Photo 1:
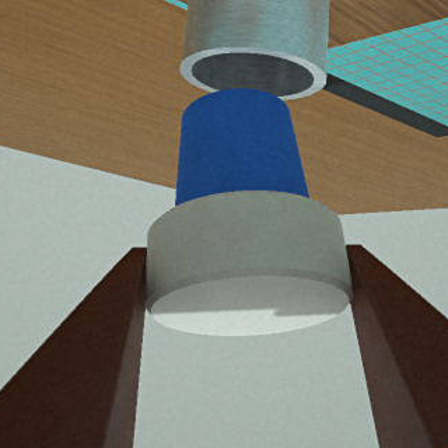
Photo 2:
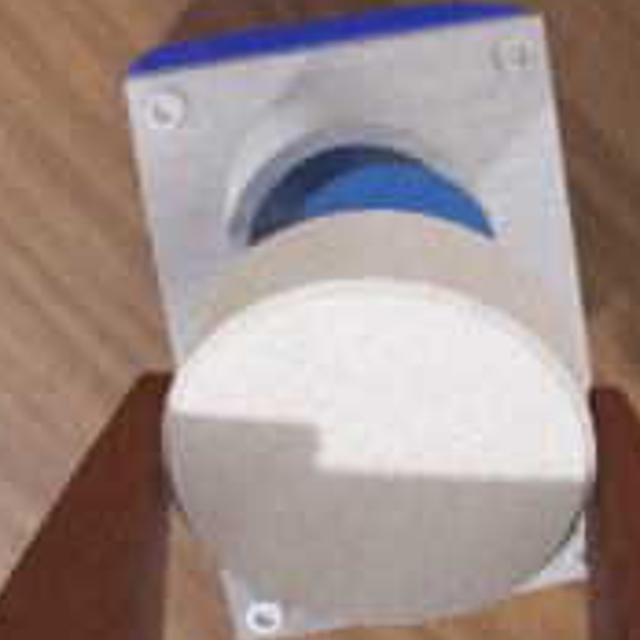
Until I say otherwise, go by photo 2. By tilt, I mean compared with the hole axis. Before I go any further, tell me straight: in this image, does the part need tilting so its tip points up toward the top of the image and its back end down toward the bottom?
No
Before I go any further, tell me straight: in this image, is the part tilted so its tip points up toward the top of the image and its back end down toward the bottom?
Yes
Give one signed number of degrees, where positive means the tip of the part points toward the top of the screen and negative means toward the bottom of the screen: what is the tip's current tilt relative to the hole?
15
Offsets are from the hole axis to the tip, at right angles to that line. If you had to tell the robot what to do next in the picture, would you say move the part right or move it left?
I'd say move it left.
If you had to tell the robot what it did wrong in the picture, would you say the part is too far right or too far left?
I'd say it's too far right.
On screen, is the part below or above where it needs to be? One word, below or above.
above
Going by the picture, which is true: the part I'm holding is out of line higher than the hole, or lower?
higher
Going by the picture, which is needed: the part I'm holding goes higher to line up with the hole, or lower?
lower
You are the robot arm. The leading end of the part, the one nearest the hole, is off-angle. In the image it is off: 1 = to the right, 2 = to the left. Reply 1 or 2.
1
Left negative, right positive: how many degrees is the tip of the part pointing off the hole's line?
9°
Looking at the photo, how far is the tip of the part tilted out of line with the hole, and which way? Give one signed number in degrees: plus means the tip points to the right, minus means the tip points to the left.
9°
